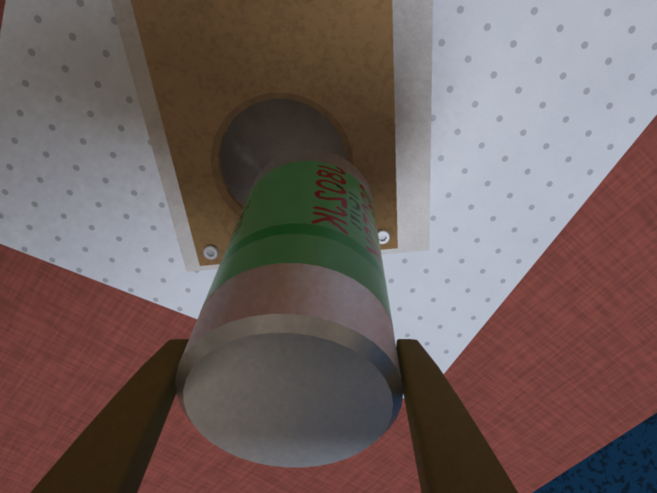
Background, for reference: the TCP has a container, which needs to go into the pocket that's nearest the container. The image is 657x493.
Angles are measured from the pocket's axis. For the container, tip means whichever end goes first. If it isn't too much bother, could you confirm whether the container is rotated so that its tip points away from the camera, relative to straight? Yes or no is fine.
No

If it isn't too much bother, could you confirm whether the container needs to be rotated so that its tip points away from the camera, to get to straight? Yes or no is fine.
Yes

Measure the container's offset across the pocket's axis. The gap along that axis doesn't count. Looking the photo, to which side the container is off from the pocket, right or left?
Right

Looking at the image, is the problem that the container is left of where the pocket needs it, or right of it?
It's right of it.

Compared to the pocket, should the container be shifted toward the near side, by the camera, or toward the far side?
Toward the near side, 10 mm.
